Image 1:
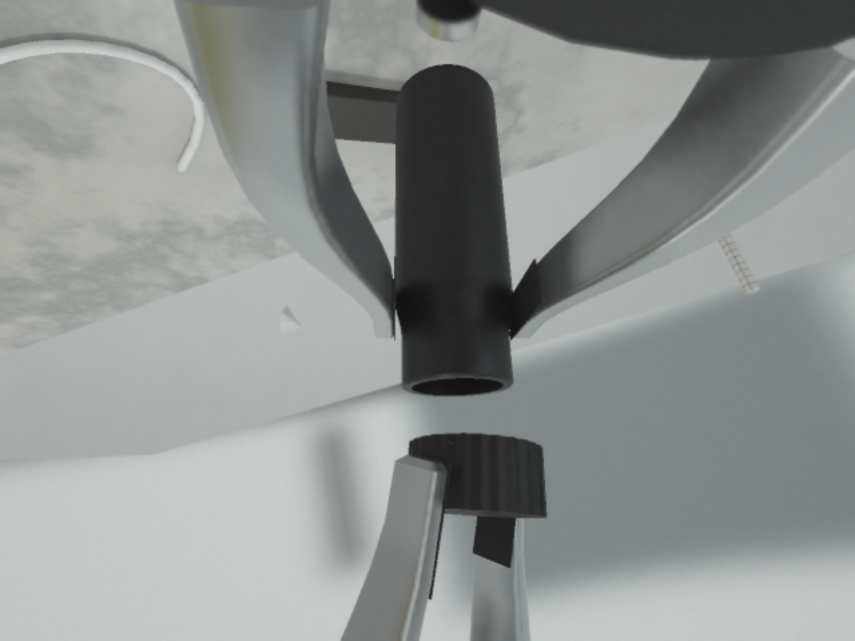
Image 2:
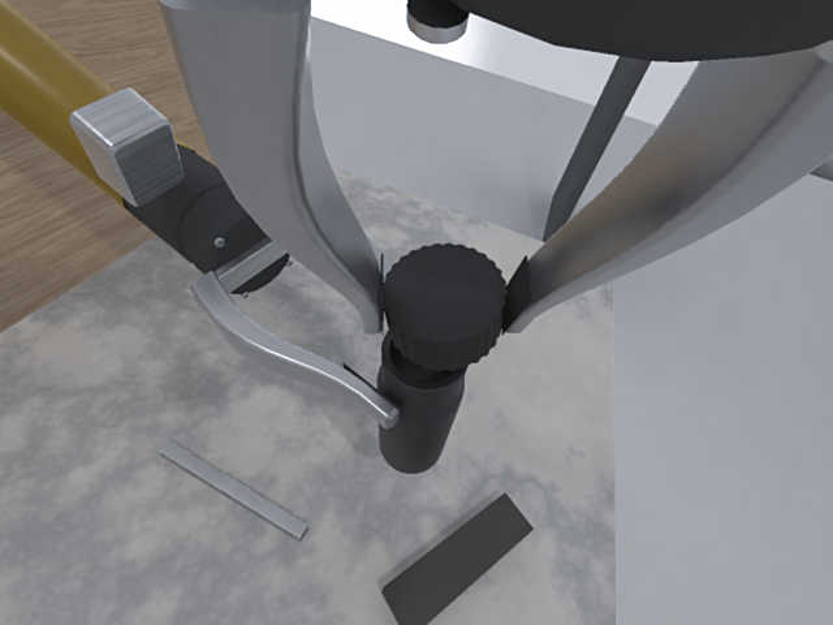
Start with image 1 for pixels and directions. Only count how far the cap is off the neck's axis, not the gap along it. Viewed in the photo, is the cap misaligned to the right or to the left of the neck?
Right
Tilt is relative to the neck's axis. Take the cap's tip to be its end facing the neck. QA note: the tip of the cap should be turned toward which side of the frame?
Left
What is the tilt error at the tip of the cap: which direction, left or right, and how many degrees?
Right, 3.9°
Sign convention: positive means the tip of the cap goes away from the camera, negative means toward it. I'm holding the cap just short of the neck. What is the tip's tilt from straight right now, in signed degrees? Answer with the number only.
7.0
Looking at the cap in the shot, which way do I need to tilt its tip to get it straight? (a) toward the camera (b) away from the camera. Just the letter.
a
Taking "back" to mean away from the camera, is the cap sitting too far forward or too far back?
too far back
